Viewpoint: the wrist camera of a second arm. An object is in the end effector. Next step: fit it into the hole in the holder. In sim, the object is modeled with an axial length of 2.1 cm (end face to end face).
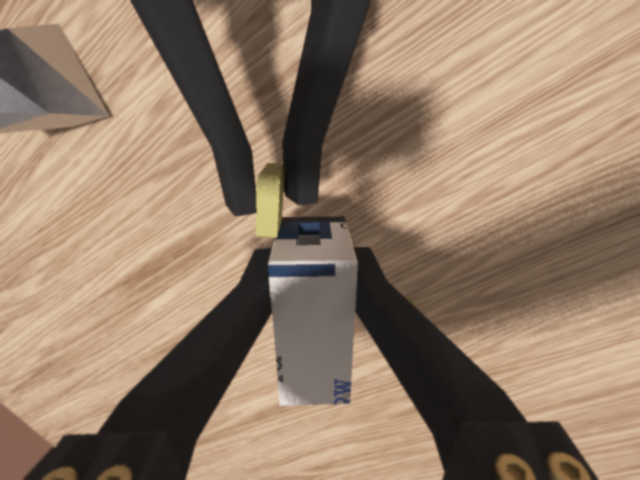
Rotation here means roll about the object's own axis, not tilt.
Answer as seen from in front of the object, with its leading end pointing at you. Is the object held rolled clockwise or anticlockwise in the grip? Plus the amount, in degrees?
Anticlockwise, 27°

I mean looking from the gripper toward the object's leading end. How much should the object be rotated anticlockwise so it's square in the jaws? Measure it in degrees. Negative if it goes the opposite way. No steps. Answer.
27

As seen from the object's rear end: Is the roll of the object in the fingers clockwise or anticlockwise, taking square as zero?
Clockwise
